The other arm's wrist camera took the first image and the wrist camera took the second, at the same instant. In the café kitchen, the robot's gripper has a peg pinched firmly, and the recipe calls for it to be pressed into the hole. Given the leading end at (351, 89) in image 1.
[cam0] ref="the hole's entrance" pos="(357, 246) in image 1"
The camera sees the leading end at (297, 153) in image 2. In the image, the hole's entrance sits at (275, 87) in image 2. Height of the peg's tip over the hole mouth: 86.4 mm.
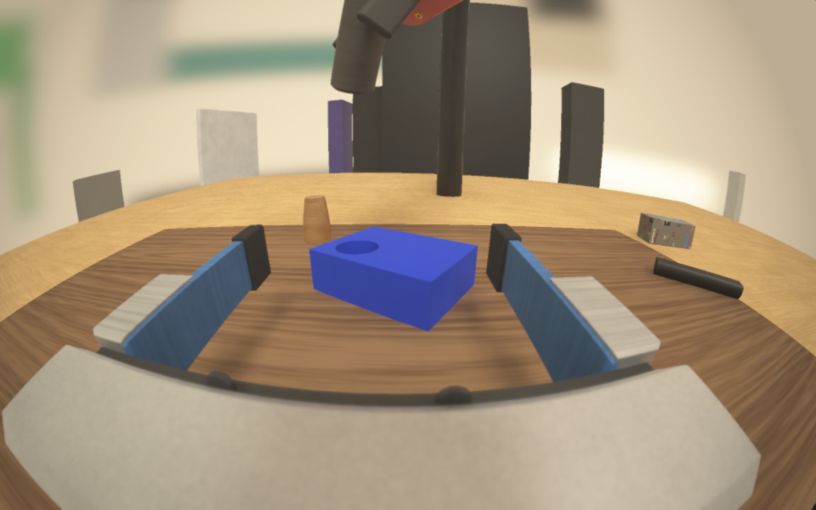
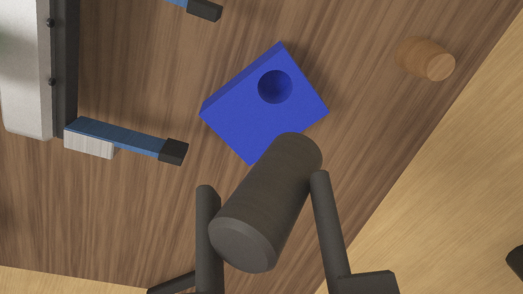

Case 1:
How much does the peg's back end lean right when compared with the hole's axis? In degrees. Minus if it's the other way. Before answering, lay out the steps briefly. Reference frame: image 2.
Leading end at (297, 153)
50 mm back along its center line: (243, 241)
If it were straight, that would be at (322, 246)
The difference has a component of 76.8 px left
At about 3.35 px/mm, that's 76.8 / 3.35 = 22.9 mm
Its back end leans asin(22.9 / 50) = 27° that way, so its leading end points right
Answer: -27
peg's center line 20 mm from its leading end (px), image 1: (358, 53)
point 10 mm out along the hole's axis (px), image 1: (356, 229)
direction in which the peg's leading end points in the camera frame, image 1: [-0.22, 0.70, 0.68]
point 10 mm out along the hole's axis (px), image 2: (276, 92)
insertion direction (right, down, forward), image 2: [-0.04, -0.51, 0.86]
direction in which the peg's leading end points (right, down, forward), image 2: [0.42, -0.52, 0.74]
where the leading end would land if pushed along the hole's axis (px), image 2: (279, 86)
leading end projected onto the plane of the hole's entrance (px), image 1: (355, 245)
